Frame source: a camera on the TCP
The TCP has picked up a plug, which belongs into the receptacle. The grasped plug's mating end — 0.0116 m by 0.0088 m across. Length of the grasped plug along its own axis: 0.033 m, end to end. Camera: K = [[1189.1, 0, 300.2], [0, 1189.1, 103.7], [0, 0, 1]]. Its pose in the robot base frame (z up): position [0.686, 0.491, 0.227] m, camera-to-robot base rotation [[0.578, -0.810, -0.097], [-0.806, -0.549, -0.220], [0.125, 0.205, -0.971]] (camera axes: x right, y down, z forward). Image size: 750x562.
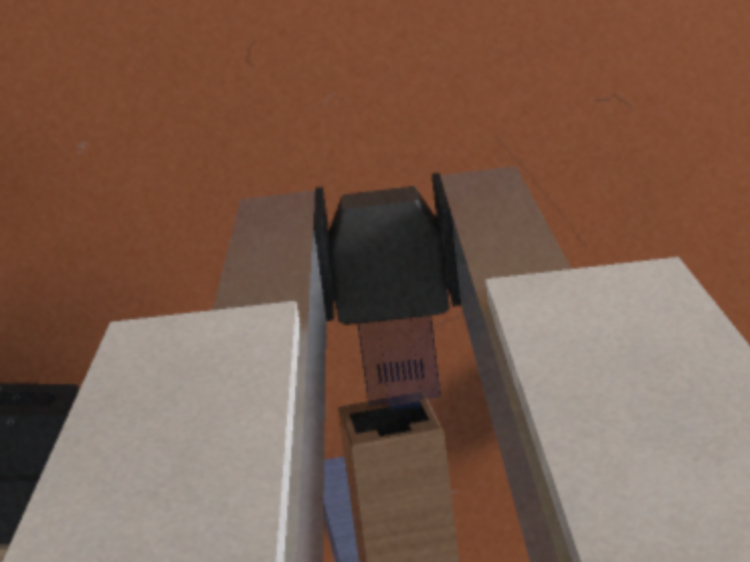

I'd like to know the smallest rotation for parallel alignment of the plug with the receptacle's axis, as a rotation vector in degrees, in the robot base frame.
[0, 0, 0]
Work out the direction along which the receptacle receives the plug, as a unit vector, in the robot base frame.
[-0.73, -0.69, 0.00]
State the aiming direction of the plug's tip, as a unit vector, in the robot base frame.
[-0.73, -0.69, 0.00]
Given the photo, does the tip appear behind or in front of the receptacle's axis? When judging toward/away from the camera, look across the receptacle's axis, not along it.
Behind
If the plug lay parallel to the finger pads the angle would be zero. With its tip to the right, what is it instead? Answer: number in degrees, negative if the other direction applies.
0
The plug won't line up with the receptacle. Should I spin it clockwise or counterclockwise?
Spin it 9° counterclockwise.
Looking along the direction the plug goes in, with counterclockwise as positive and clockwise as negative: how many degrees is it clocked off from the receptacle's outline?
-9°
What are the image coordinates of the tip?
(403,392)
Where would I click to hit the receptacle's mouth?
(388,417)
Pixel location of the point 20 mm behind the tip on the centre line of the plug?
(389,277)
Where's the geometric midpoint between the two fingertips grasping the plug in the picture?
(382,223)
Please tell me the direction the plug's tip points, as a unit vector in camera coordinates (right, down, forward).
[0.13, 0.97, 0.22]
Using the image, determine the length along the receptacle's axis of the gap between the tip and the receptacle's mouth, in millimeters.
2.3
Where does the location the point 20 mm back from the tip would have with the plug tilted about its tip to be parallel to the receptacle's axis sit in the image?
(389,277)
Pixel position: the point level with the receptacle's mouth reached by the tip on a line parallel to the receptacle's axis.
(405,405)
